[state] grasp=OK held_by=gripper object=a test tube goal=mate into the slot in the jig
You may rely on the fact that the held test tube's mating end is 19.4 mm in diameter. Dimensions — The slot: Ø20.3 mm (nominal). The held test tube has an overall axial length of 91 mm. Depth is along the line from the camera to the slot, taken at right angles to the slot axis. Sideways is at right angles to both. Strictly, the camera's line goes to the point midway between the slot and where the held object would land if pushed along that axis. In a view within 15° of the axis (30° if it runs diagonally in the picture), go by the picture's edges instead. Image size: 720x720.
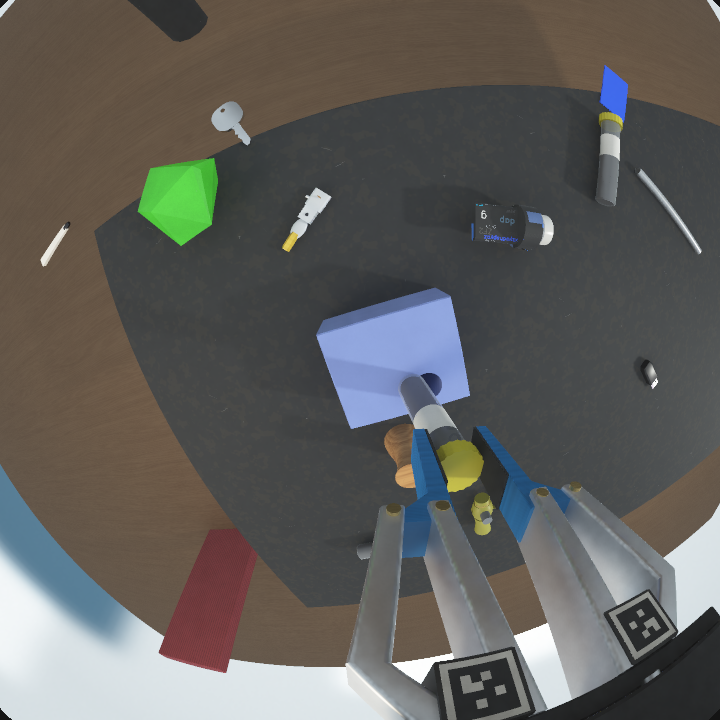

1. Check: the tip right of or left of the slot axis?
left

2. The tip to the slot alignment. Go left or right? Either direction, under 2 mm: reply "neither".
right

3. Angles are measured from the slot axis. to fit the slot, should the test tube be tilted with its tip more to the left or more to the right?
right

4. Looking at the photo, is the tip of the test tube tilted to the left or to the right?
To the left.

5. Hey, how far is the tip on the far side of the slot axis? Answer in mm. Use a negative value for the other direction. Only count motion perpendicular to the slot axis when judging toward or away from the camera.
-5.3

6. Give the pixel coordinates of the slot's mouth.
[428, 386]

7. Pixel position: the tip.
[411, 386]

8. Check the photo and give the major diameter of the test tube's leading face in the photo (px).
25

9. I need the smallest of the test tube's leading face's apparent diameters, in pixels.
22

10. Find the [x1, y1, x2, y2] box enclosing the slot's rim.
[413, 372, 442, 399]

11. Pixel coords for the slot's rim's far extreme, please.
[432, 398]

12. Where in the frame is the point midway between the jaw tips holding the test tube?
[448, 443]

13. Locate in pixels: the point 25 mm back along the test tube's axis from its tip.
[421, 403]

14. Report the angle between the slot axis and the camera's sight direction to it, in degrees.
28

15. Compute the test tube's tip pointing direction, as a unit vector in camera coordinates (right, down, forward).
[-0.09, -0.33, 0.94]

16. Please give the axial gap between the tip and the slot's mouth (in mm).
0.9

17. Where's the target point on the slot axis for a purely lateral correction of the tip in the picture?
[428, 386]

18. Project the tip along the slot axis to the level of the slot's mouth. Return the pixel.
[411, 385]
